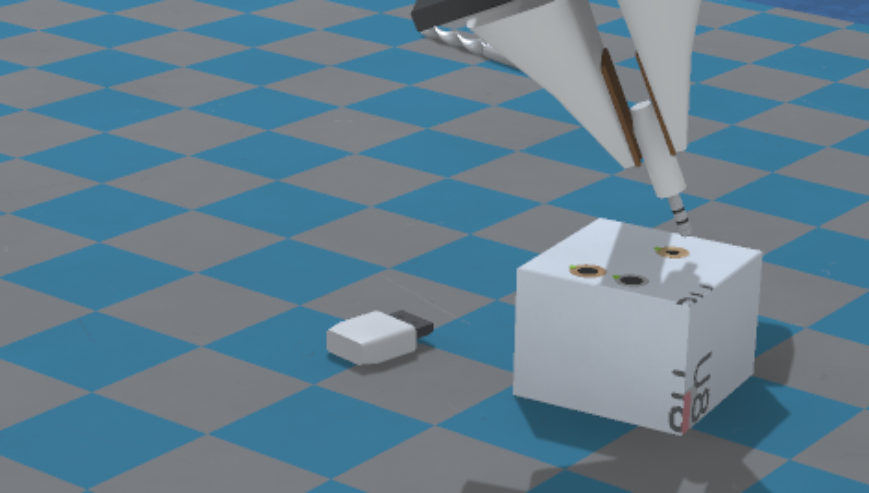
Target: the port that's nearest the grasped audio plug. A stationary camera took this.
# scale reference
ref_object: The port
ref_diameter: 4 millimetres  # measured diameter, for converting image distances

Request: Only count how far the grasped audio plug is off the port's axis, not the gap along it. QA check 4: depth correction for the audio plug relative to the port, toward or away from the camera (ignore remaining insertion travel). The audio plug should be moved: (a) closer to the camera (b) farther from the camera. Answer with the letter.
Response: b
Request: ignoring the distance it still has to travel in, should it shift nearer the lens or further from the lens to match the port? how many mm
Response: further from the lens, 3.8 mm
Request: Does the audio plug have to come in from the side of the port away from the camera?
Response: No
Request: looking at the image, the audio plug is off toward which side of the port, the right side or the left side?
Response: the right side
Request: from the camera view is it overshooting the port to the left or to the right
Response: to the right
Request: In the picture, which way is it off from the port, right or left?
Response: right
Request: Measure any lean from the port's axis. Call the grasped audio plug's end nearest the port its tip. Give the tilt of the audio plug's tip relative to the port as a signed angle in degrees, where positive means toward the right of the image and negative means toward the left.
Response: +22°
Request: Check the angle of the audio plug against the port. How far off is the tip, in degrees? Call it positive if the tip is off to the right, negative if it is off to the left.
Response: +22°
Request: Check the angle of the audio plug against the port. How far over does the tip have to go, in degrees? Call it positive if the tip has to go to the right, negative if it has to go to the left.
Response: -22°
